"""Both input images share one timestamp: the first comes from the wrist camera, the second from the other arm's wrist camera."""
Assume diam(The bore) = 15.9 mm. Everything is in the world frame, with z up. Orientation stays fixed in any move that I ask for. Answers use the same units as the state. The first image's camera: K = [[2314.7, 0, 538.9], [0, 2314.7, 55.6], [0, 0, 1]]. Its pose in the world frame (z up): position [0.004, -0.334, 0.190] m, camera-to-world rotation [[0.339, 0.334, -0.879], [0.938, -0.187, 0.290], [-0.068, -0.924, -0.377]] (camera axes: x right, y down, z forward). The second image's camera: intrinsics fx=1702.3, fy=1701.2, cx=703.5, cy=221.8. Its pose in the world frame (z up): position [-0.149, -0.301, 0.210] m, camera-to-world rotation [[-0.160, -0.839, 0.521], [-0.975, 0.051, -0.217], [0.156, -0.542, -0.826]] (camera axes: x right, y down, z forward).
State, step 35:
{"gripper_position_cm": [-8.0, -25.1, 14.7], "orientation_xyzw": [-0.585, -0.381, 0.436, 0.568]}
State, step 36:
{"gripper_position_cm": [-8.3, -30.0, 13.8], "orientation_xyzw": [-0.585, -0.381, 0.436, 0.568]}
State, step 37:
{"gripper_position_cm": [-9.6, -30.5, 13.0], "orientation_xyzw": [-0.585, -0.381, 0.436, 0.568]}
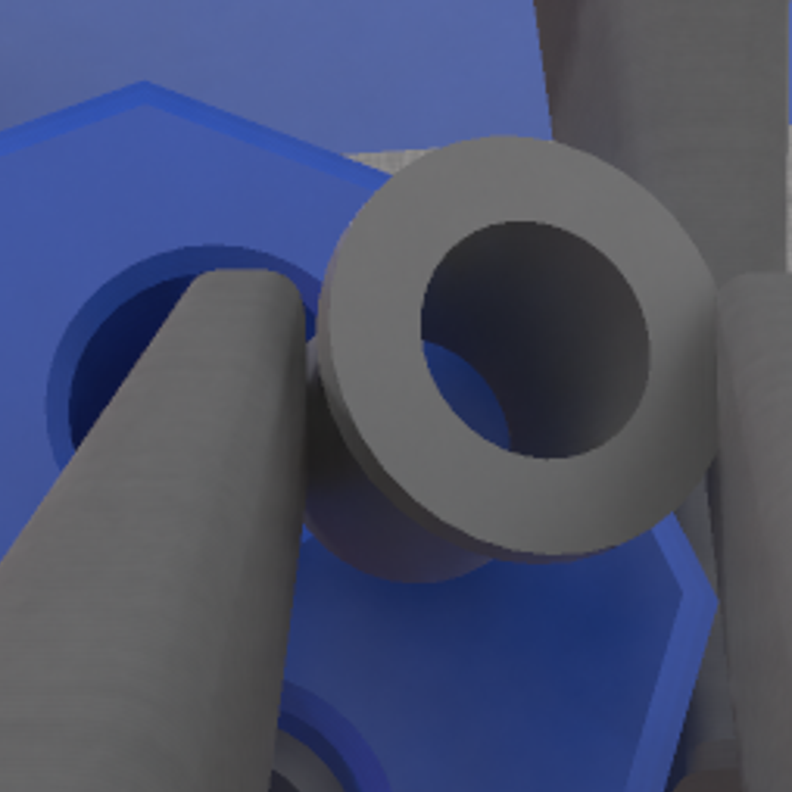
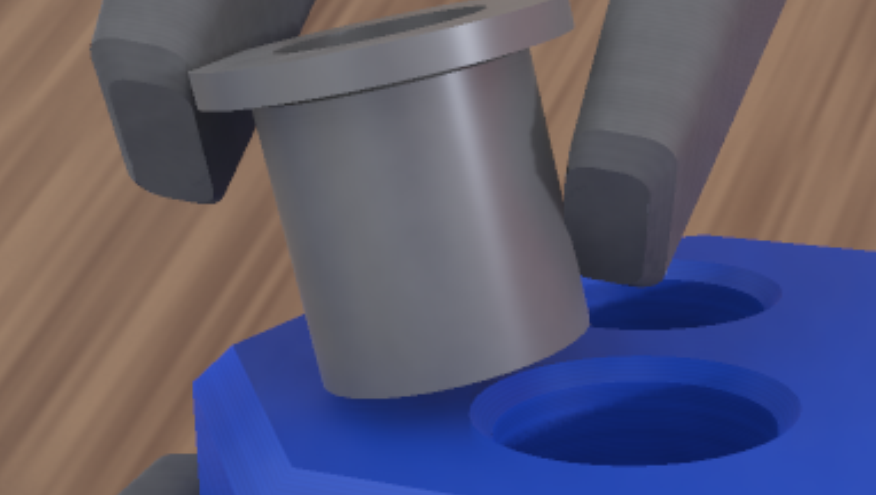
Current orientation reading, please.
[-0.585, -0.381, 0.436, 0.568]
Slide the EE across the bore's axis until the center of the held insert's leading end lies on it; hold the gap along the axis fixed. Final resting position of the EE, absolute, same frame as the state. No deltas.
[-10.0, -31.4, 13.4]
